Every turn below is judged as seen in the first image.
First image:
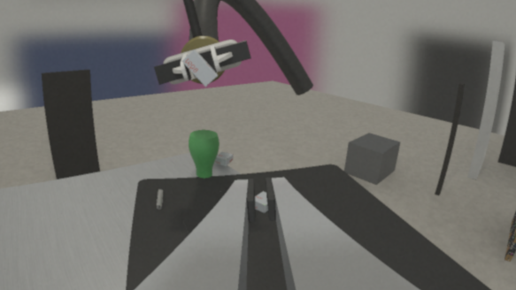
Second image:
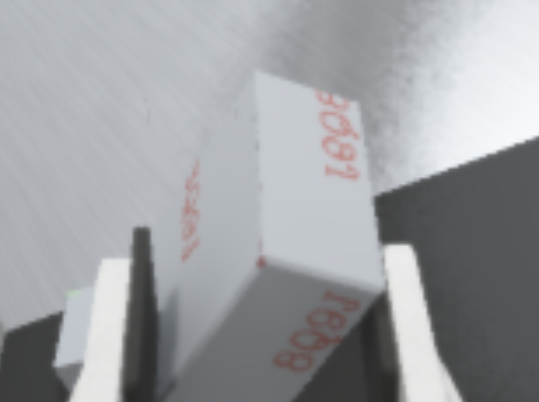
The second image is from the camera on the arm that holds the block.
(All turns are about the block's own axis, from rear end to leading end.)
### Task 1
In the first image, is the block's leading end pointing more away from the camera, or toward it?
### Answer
toward

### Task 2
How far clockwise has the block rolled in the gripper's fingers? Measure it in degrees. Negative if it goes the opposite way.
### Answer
-27
